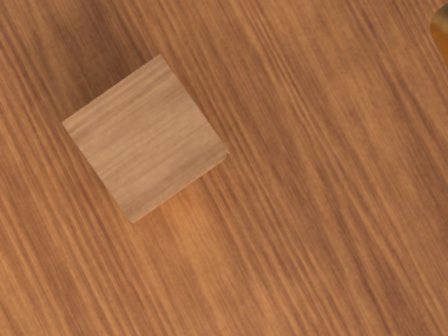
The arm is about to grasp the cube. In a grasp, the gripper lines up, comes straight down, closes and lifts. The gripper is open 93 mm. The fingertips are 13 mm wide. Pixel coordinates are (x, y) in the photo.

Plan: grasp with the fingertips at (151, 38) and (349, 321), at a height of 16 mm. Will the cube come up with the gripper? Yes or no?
No
